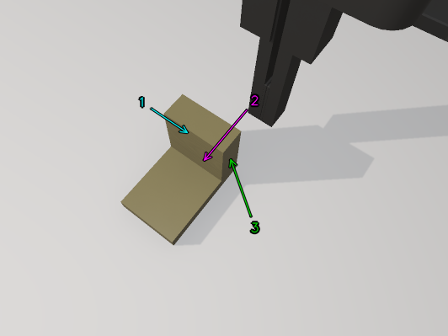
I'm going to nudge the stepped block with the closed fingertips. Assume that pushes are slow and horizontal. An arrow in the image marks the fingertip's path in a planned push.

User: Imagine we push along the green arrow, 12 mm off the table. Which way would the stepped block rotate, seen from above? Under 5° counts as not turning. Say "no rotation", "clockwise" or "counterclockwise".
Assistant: counterclockwise

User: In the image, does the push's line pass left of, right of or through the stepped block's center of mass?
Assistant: Right of it

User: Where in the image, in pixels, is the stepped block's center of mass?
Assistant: (192, 161)

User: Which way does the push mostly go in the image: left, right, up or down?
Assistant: up
